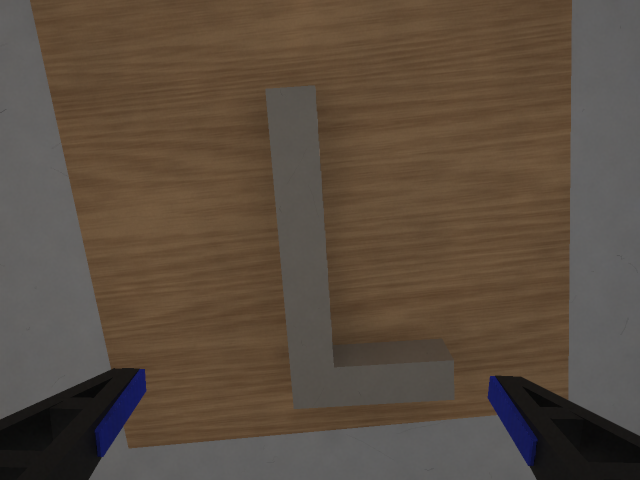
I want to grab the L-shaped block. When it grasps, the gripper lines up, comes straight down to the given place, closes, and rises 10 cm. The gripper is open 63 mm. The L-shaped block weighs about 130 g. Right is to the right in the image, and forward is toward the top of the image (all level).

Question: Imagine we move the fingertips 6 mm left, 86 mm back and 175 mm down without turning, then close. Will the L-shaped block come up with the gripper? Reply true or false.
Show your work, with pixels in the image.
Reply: Open fingertips: [253, 363] and [365, 366]
Their height above the table: 8 mm
Way in: a finger hits the L-shaped block at [370, 379].
Answer: false
